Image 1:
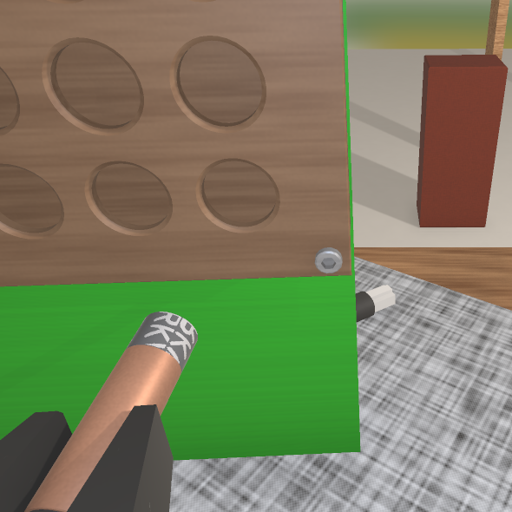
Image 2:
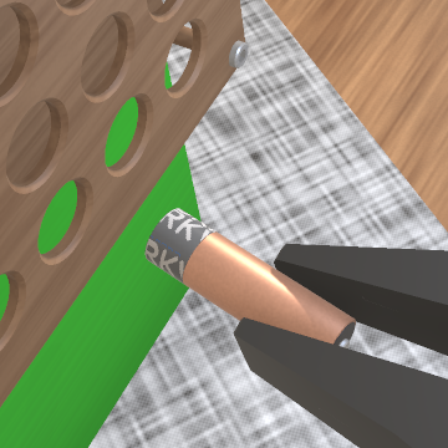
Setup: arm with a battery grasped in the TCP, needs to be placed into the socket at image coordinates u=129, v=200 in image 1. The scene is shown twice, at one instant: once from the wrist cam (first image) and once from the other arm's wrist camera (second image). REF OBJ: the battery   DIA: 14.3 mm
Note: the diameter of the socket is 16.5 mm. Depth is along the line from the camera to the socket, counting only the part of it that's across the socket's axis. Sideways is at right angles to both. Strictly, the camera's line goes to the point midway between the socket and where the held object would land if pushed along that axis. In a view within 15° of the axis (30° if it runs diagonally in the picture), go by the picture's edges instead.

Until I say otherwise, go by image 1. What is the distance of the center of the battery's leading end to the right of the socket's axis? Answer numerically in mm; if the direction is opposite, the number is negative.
22.5
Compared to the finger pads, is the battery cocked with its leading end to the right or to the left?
Right
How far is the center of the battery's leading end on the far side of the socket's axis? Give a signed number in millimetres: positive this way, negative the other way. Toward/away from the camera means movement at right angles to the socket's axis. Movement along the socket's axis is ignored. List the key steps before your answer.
Image 1: leading end at (171, 329), socket at (129, 200)
Image 2: leading end at (163, 233), socket at (129, 135)
Let g be the gap along the axis, d the offset away from image 1's camera, and s the offset to the right in image 1
s ≈ 22.5 mm
In image 1 it looks 22.0 mm out along the axis: 0.57 g + 0.81 d - 0.13 s = 22.0
In image 2 it looks 15.6 mm out along the axis: 0.89 g + 0.17 d + 0.42 s = 15.6
Solving: g = 1.2 mm, d = 29.9 mm
=> 29.9
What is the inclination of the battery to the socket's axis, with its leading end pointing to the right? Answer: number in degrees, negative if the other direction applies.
4
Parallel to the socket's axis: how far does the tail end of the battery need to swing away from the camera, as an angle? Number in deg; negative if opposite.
-9
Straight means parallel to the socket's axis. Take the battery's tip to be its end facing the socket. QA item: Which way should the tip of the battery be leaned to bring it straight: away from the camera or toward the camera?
The tip should be leaned 9° away from the camera.
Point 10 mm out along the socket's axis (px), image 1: (112, 222)
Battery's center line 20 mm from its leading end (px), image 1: (136, 392)
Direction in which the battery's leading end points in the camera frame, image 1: [0.10, -0.64, 0.76]
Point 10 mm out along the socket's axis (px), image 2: (170, 150)
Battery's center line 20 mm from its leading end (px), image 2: (230, 277)
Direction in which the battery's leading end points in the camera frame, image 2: [-0.81, -0.47, 0.35]
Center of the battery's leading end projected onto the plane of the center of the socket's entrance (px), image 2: (158, 232)
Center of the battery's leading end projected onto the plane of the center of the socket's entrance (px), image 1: (172, 326)
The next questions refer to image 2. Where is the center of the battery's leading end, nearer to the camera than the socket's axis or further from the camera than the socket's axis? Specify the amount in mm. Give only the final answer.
32.9 mm further
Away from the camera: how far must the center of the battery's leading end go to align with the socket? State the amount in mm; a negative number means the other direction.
-32.9
